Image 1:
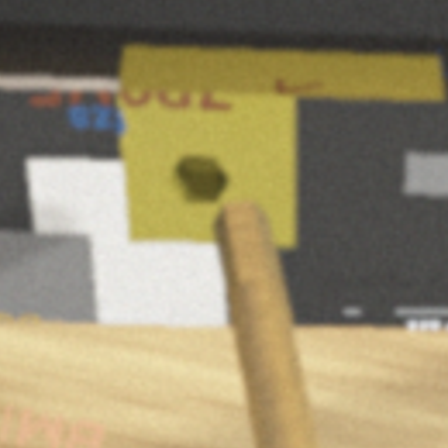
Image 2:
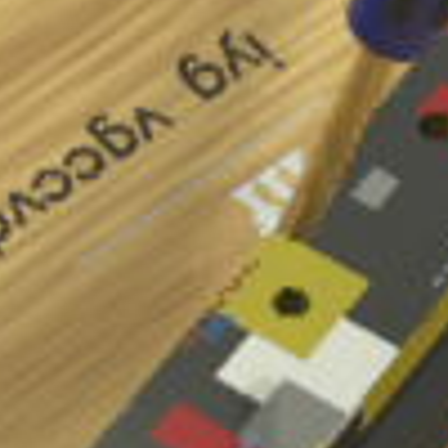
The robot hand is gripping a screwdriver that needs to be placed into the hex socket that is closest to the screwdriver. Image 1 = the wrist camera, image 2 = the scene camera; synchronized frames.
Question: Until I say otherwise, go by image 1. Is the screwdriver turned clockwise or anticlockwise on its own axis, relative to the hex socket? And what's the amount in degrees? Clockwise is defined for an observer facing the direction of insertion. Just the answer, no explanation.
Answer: anticlockwise, 4°
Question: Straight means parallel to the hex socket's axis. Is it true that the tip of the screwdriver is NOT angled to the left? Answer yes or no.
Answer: no
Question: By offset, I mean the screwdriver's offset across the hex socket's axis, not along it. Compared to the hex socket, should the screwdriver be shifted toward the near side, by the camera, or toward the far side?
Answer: Toward the far side, 2.5 mm.
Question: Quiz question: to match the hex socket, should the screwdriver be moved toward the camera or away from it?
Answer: Away from it
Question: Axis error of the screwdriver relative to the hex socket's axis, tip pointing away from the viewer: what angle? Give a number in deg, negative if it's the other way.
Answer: -11
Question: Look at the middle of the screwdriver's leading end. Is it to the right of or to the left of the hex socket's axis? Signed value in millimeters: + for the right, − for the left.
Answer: 3.7
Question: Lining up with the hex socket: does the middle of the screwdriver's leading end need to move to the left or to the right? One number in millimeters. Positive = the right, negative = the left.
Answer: -3.7
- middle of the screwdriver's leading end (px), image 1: (239, 217)
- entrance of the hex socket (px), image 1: (199, 179)
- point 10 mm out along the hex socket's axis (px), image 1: (194, 238)
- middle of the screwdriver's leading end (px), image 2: (295, 229)
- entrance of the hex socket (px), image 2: (291, 303)
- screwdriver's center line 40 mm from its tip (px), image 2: (384, 40)
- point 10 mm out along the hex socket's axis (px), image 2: (292, 258)
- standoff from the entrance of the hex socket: 10.1 mm
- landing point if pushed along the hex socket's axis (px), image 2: (294, 274)
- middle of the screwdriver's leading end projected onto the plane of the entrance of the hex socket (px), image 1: (242, 159)
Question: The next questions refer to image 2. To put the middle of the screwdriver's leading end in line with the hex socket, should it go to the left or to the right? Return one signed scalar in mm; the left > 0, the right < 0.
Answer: 0.3
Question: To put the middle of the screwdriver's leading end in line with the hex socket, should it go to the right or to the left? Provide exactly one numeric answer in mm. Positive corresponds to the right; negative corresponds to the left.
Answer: -0.3
